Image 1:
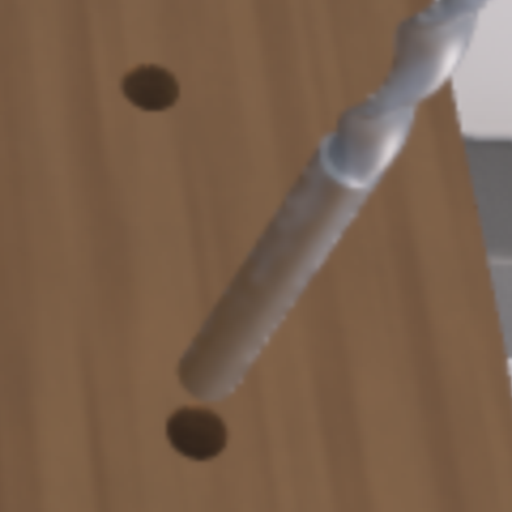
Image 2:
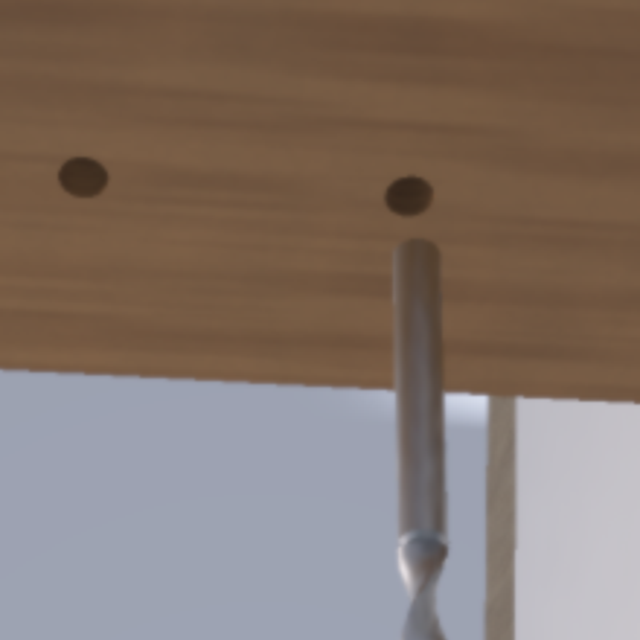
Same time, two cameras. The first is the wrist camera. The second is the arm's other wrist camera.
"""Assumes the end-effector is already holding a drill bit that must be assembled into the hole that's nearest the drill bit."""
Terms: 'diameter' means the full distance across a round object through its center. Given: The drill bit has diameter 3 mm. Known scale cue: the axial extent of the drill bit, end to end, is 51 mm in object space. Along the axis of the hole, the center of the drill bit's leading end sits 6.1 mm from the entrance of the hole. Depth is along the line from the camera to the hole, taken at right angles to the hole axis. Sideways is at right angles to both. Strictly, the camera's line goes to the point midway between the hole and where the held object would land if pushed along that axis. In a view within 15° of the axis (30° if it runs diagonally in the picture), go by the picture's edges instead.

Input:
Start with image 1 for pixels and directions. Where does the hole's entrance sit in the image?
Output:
(196, 431)
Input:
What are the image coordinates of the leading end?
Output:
(204, 377)
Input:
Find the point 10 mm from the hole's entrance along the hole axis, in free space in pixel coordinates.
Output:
(235, 345)
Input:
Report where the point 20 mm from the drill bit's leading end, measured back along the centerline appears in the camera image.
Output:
(332, 187)
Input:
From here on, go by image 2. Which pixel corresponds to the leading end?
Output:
(416, 252)
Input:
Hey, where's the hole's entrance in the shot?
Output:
(409, 196)
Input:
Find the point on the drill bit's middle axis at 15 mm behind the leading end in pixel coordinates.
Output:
(420, 439)
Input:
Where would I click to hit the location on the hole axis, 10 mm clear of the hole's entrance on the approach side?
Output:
(415, 303)
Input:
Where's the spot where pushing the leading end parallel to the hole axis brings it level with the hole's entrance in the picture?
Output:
(412, 187)
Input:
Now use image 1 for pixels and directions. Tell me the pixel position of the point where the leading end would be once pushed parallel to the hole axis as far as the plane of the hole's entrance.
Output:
(182, 429)
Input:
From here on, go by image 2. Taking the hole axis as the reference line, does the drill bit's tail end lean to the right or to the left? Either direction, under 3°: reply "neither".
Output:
neither
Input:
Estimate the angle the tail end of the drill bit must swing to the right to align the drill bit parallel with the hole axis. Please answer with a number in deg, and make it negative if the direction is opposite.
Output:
+1
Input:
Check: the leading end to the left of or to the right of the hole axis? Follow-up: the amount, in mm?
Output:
0.3 mm right
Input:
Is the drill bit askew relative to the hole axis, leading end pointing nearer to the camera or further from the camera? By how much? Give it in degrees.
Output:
5° nearer
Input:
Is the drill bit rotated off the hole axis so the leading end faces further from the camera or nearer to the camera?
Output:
nearer
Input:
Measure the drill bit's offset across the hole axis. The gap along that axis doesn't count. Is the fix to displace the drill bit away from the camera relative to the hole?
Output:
Yes
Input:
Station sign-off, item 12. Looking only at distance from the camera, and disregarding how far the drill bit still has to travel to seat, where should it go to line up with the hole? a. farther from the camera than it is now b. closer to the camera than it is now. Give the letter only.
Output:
a
